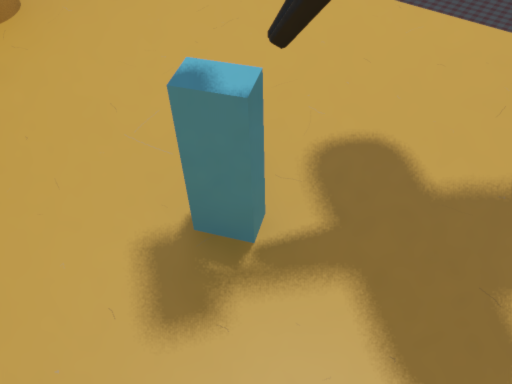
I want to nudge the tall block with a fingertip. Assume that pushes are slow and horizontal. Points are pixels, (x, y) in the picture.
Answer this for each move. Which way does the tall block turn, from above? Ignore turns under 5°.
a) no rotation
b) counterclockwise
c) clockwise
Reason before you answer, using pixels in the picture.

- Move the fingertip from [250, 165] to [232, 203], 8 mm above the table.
Center of mass: [223, 159]
The line of the push goes through the center of mass.
That leaves almost no lever to turn it.
Answer: a
